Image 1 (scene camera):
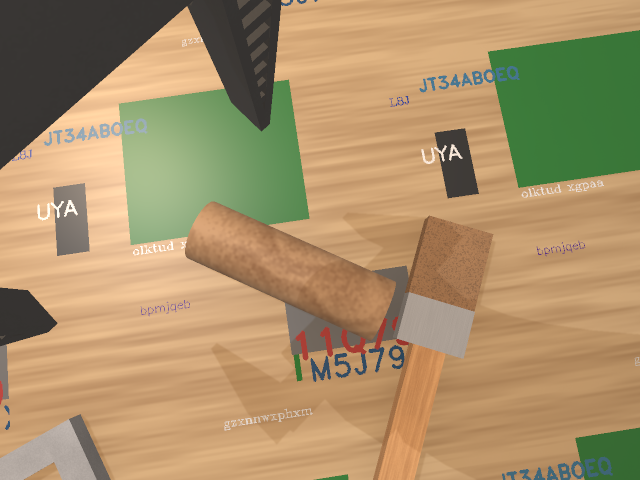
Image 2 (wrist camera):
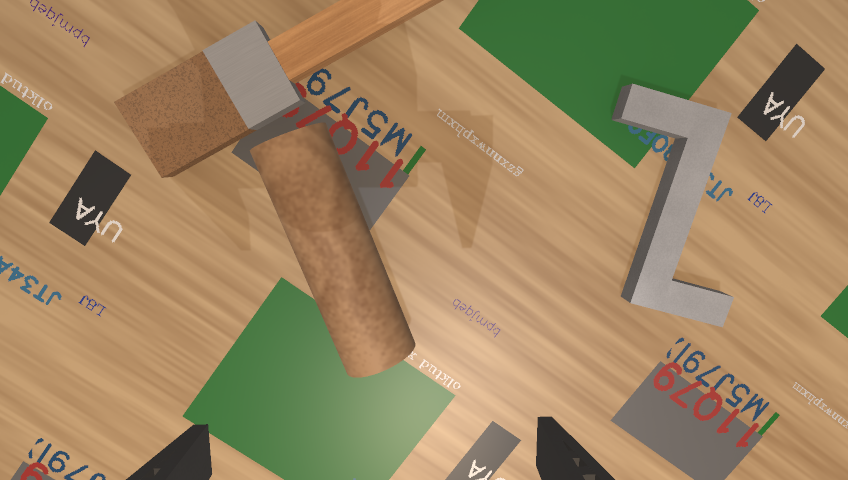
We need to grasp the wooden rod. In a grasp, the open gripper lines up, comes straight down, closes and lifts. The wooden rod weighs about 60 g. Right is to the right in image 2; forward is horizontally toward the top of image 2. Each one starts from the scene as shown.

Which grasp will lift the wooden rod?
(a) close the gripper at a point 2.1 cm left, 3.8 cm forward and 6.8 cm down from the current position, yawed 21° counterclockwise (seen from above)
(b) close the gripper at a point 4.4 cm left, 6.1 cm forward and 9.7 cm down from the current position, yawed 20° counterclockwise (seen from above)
(b)

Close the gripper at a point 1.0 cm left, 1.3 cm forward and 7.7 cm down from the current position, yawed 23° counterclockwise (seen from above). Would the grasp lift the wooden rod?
No

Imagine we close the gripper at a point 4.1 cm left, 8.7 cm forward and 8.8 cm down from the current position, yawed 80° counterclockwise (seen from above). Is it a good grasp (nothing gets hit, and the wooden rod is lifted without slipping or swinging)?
No.

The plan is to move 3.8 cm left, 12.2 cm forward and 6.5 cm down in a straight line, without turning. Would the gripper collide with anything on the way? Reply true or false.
false

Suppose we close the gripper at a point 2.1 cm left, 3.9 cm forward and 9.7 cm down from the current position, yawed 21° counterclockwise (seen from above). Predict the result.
It's held firmly, and lifts cleanly.

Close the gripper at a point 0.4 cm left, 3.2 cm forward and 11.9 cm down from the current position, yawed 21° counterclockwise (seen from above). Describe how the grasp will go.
A finger hits the table on the way in.

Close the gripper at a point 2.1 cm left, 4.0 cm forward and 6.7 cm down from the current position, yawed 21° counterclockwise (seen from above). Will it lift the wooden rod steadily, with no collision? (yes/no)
no

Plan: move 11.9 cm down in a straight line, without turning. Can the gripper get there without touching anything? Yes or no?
No

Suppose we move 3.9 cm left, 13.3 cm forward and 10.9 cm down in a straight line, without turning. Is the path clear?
No

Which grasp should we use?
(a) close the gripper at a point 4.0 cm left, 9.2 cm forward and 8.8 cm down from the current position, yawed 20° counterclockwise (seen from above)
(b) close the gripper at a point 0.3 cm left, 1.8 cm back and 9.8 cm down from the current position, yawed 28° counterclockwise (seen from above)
(a)
